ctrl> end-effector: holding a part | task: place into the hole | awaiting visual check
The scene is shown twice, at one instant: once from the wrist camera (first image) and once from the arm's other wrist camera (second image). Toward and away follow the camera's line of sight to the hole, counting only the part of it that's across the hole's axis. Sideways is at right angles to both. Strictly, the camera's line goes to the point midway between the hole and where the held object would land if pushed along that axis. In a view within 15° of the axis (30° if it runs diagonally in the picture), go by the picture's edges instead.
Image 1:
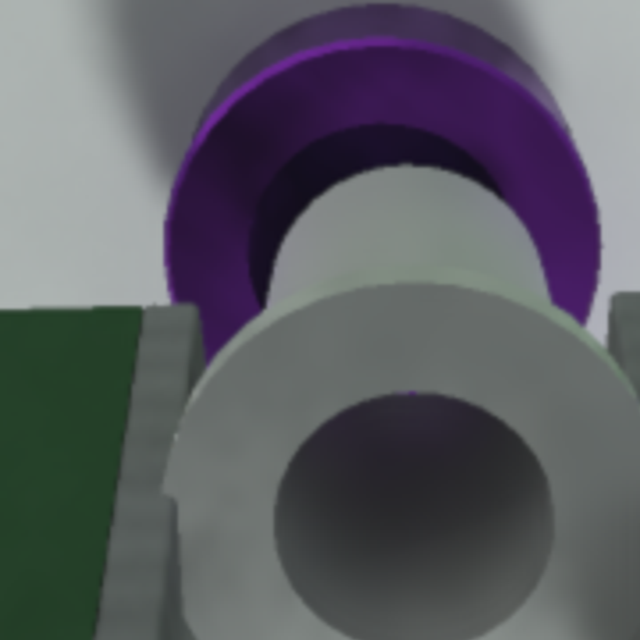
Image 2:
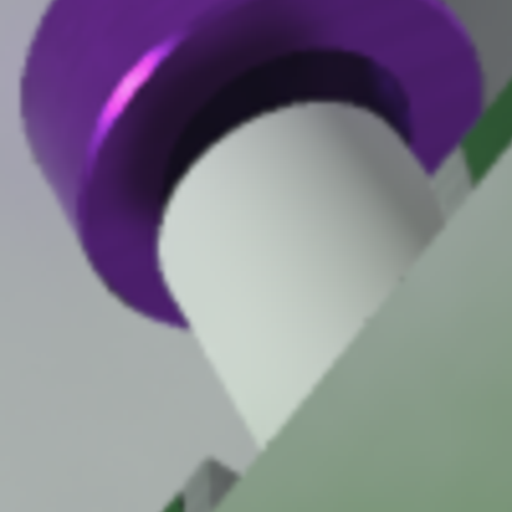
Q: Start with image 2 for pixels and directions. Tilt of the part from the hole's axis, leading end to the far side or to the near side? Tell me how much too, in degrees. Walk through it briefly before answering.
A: If it were straight, the part would be seen about 46° from end-on
It's seen about 46° from end-on
Its back end leans 46 - 46 = 0°
Final answer: 0°

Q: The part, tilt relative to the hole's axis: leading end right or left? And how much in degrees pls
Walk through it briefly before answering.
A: Leading end at [286, 215]
10 mm back along its center line: [367, 338]
If it were straight, that would be at [366, 338]
The difference has a component of 0.5 px right
At about 19.84 px/mm, that's 0.5 / 19.84 = 0.0 mm
Its back end leans asin(0.0 / 10) = 0° that way
Final answer: 0°
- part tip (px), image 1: [408, 298]
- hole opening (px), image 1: [382, 254]
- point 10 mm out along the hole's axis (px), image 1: [381, 321]
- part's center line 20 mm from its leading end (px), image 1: [412, 471]
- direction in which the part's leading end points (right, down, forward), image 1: [0.00, -0.18, 0.98]
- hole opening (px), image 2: [289, 162]
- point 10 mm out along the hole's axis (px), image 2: [367, 278]
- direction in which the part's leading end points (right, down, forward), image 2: [-0.34, -0.45, 0.82]
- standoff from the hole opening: 3.7 mm
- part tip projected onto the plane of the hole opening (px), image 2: [259, 174]
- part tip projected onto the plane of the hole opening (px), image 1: [407, 274]
